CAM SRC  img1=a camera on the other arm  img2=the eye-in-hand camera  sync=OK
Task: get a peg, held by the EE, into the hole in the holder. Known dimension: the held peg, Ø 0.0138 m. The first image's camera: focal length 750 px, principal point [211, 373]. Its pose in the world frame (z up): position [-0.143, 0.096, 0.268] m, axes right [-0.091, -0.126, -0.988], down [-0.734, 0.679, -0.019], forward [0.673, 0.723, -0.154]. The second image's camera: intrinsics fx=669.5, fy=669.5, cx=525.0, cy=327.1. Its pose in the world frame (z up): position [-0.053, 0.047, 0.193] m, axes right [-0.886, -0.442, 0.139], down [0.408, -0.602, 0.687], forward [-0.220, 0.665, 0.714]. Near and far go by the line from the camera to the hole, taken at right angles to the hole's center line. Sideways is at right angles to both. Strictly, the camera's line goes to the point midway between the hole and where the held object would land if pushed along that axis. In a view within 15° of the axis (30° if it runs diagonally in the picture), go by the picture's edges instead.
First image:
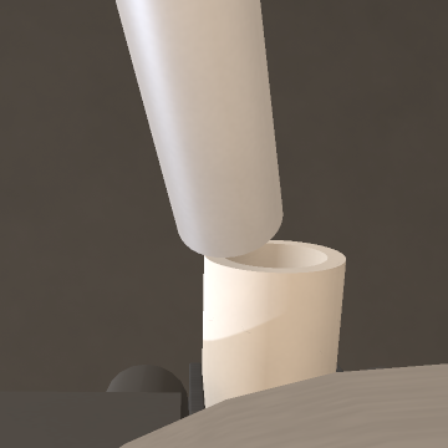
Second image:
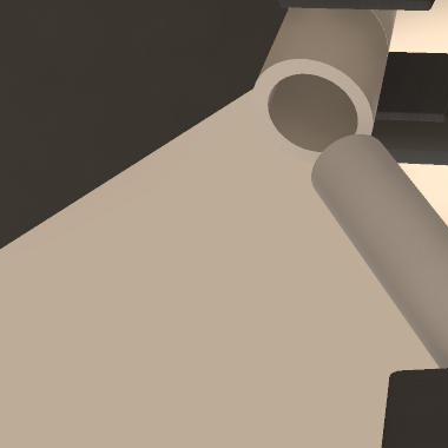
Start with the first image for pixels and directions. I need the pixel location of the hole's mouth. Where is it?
[274, 255]
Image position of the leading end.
[229, 218]
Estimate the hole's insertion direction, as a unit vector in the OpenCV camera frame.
[-0.02, 0.93, 0.38]
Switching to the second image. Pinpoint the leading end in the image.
[349, 168]
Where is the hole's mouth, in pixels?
[313, 114]
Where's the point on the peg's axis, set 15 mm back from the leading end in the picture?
[393, 226]
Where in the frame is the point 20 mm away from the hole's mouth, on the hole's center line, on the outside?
[290, 188]
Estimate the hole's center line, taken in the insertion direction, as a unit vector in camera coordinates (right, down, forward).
[-0.03, -0.76, 0.65]
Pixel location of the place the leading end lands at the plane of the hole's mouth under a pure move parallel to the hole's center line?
[354, 147]
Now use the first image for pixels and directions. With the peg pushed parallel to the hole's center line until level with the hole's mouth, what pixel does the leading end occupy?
[228, 263]
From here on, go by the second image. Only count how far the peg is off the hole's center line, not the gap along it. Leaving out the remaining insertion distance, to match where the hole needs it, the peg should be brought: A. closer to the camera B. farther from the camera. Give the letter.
A
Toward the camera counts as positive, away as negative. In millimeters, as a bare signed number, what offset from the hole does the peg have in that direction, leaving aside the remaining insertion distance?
-3.7
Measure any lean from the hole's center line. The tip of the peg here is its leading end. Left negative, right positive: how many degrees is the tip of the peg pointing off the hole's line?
-35°
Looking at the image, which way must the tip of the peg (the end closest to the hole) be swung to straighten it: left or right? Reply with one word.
right
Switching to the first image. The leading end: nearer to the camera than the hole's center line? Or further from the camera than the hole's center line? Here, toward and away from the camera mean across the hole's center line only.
nearer
